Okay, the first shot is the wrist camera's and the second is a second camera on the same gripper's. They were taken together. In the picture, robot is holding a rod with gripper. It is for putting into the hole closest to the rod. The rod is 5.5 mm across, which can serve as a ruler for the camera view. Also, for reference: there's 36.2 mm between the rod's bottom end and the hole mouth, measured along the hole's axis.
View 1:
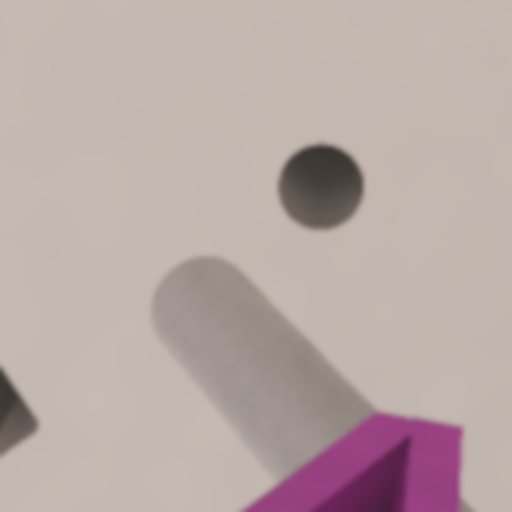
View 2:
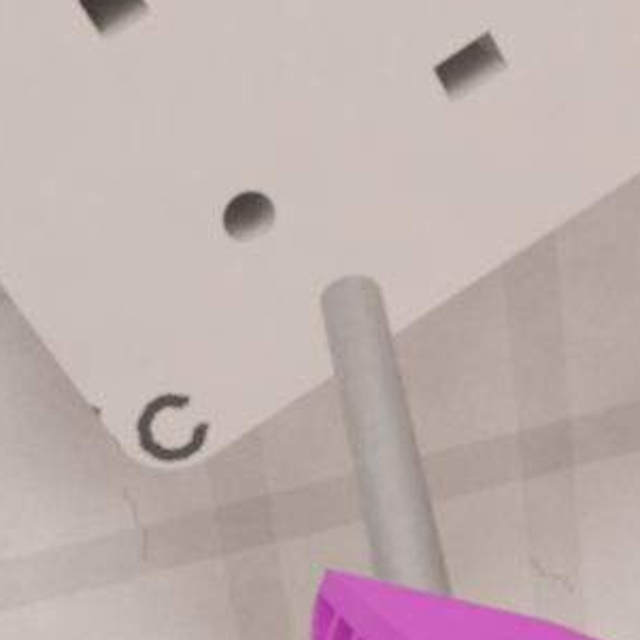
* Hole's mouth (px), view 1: (321, 187)
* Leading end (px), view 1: (200, 305)
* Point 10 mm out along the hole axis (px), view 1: (314, 216)
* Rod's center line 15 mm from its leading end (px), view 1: (282, 398)
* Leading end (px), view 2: (350, 297)
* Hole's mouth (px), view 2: (249, 217)
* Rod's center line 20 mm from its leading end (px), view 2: (386, 460)
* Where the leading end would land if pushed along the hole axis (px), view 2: (255, 170)
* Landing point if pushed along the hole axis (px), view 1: (244, 181)
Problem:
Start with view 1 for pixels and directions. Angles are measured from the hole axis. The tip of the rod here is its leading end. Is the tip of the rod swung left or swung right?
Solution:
It's swung left.
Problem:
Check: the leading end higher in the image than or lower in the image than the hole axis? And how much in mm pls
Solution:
0 mm
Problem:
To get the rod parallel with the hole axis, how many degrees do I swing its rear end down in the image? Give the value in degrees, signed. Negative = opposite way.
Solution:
-5
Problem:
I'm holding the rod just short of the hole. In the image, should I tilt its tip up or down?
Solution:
Down
